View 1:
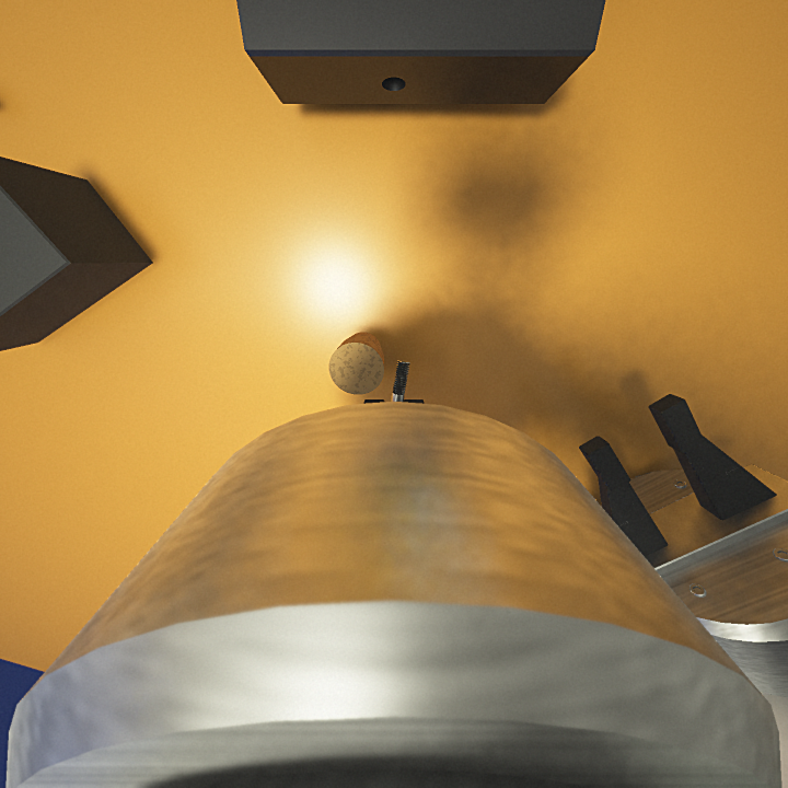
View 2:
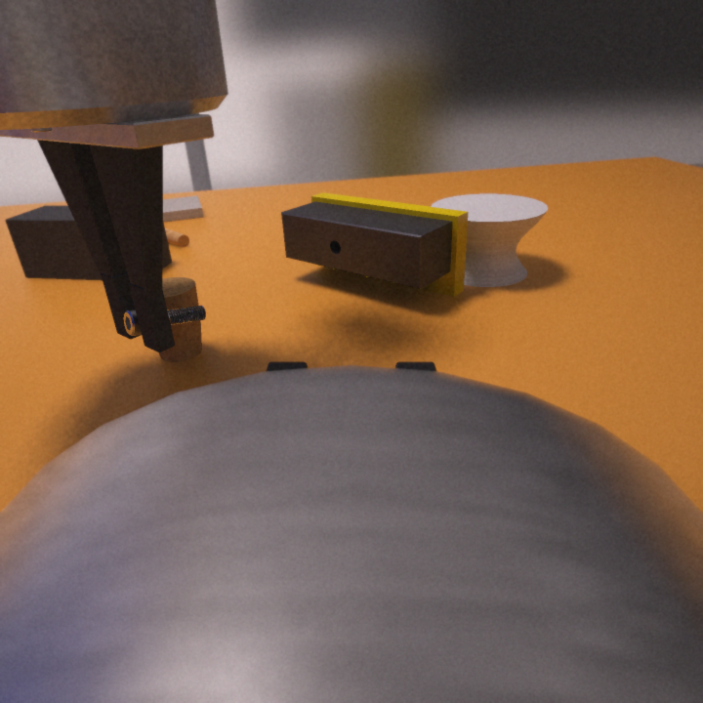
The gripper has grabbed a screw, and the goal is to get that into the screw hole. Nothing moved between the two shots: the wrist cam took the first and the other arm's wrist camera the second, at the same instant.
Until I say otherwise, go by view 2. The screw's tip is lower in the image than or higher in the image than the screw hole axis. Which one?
lower

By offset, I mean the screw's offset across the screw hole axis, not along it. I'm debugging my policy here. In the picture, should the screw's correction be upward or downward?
Upward

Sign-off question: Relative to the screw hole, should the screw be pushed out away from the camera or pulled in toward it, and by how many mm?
Out away from the camera, 3.2 mm

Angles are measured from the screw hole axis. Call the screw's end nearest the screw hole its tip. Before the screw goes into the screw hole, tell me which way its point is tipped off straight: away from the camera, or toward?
Toward

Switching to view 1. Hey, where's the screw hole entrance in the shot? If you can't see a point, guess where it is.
x=393, y=84

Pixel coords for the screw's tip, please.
x=404, y=361

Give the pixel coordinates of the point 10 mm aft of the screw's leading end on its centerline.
x=400, y=383

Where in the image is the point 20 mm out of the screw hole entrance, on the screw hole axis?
x=393, y=169

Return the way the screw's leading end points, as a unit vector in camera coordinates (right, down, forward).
[0.16, -0.96, -0.25]

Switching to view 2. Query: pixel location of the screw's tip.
x=202, y=312

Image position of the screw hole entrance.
x=335, y=247

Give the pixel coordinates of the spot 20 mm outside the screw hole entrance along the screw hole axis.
x=308, y=258

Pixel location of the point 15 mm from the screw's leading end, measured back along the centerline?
x=165, y=318

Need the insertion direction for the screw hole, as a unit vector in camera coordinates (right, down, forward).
[0.62, -0.40, 0.67]

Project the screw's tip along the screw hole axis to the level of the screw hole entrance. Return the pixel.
x=342, y=252

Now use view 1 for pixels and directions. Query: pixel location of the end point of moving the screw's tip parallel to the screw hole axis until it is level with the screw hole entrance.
x=408, y=88

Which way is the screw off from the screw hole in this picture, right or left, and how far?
Right, 4.4 mm

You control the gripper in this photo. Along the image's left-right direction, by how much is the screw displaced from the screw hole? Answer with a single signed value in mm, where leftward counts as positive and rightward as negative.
-4.4 mm
